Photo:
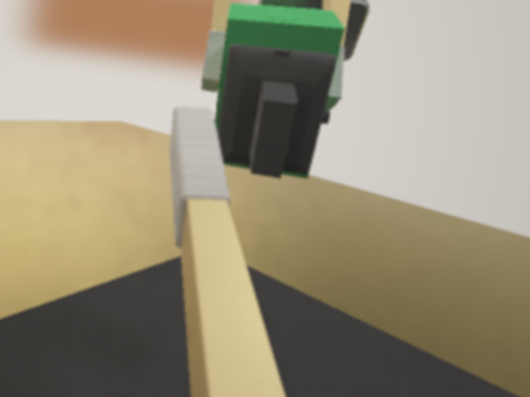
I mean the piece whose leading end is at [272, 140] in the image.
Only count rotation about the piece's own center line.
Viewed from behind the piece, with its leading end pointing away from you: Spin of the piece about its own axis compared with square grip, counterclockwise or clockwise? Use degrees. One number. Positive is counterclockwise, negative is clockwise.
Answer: -1
